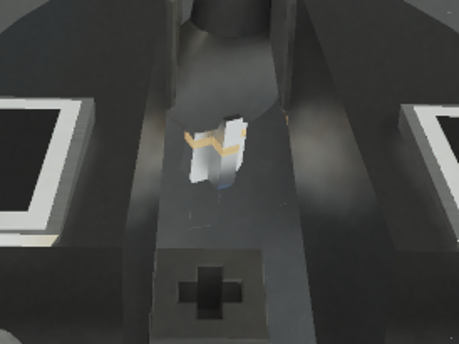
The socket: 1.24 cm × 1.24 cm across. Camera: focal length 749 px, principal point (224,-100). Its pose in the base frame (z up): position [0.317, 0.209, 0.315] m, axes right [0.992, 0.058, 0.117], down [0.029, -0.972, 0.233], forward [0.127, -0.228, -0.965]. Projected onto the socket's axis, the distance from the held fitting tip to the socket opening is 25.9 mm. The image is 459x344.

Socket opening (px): (209,290)
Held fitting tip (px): (210,172)
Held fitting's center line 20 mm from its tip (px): (223,77)
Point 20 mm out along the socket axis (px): (212,207)
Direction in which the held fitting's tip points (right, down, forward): [-0.11, 0.95, 0.29]
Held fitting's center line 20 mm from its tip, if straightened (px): (214,79)
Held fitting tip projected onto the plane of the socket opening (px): (207,280)
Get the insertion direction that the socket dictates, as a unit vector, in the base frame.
[0.04, -0.99, -0.10]
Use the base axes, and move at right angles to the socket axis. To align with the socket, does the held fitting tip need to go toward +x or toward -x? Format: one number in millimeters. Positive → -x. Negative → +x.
-0.2
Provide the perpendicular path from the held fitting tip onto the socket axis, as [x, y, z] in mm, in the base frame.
[0.2, -0.2, 2.4]
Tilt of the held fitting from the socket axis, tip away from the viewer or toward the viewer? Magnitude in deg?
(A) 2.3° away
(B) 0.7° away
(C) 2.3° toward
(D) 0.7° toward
C
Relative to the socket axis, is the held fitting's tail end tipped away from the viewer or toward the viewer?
Away
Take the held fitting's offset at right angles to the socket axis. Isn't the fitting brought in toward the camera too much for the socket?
No
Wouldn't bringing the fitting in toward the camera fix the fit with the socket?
Yes
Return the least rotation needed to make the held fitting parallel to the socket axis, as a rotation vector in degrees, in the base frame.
[2, 0, 5]
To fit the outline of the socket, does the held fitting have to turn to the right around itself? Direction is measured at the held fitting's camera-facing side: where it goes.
No
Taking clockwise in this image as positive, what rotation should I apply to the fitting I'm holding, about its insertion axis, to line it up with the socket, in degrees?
+28.7°
